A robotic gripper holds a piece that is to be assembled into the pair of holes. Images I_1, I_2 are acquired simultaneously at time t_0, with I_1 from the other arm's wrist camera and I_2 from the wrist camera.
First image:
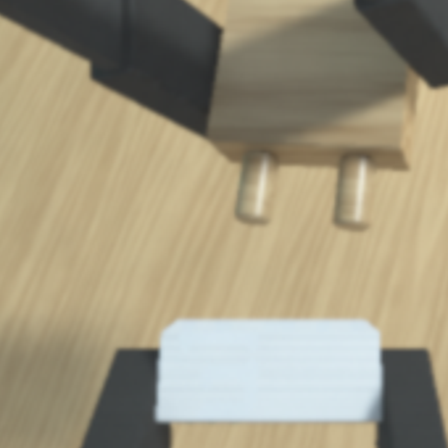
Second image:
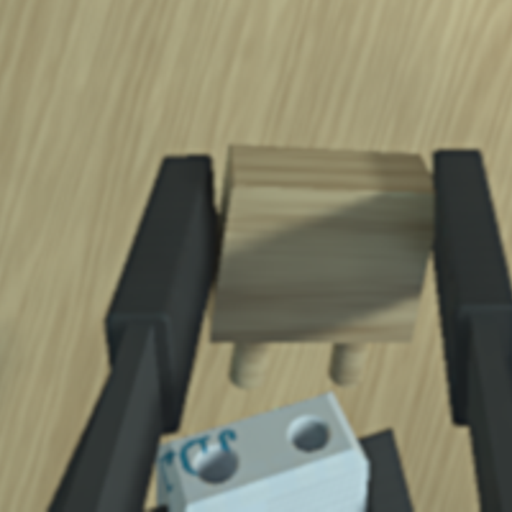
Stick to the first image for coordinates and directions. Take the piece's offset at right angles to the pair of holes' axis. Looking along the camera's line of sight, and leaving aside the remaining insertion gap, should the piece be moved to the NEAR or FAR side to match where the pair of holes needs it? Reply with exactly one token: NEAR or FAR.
FAR
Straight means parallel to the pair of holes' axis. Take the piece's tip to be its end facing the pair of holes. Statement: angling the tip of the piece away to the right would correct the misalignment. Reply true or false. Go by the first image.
true
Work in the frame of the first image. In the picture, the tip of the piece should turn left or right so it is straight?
right
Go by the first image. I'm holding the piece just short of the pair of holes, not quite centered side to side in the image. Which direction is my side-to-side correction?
Leftward.
